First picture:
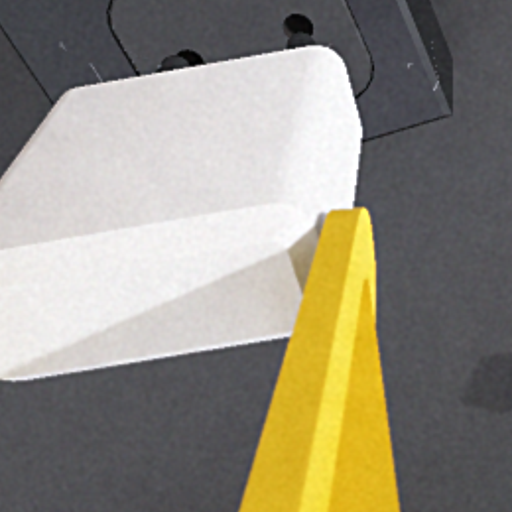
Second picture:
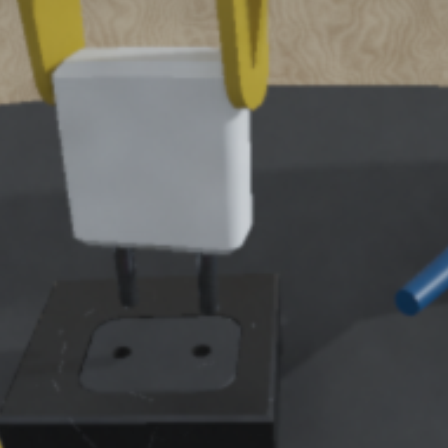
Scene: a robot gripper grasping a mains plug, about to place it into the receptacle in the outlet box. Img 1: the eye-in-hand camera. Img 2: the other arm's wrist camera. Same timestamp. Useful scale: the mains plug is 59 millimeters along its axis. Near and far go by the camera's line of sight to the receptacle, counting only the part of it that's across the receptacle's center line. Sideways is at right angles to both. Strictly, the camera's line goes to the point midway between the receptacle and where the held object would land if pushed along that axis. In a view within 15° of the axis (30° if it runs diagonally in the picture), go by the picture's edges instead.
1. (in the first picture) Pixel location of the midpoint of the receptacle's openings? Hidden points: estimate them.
[243, 45]
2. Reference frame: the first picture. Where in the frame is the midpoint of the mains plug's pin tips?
[239, 56]
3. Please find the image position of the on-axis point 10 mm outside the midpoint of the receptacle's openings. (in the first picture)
[230, 75]
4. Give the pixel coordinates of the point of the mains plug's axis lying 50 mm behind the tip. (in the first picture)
[156, 256]
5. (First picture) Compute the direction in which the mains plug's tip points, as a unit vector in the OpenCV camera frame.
[-0.05, -0.52, 0.85]
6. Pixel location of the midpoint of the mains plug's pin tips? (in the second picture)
[169, 307]
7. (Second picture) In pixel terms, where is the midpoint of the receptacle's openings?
[160, 351]
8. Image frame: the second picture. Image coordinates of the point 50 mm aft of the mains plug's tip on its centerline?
[151, 97]
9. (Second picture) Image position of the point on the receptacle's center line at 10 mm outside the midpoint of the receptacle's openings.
[155, 316]
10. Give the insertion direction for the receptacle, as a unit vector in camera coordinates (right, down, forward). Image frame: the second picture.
[0.08, 0.75, 0.65]
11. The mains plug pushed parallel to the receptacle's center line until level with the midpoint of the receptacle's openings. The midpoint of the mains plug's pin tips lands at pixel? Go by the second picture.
[174, 344]
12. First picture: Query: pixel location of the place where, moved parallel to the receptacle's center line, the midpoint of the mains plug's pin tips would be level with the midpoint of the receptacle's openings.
[252, 25]
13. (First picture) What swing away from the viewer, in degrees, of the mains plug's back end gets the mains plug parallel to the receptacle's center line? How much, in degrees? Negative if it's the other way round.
2.9
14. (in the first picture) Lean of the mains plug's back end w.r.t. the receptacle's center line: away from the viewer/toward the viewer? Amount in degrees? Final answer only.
Toward, 2.9°
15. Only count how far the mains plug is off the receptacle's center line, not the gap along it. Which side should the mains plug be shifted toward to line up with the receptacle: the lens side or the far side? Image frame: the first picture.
the far side
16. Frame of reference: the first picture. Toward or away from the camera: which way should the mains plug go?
Away from the camera
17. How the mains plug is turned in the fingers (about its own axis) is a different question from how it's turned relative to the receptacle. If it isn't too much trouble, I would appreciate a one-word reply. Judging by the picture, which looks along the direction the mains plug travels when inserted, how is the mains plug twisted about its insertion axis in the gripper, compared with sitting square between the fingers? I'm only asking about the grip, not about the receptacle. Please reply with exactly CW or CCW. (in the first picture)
CCW
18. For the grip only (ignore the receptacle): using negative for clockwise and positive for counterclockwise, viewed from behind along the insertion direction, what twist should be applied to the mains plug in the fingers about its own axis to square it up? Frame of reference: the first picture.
-8.3°
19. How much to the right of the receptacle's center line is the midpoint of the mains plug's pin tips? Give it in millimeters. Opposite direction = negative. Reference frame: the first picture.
0.1
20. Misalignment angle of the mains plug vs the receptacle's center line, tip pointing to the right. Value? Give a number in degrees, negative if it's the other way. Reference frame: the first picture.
-0.3
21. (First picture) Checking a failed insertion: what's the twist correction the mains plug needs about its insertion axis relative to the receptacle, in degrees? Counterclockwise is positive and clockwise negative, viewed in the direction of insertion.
8.9°
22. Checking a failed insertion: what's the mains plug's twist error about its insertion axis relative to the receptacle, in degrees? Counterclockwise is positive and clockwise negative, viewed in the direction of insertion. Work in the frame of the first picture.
-8.9°
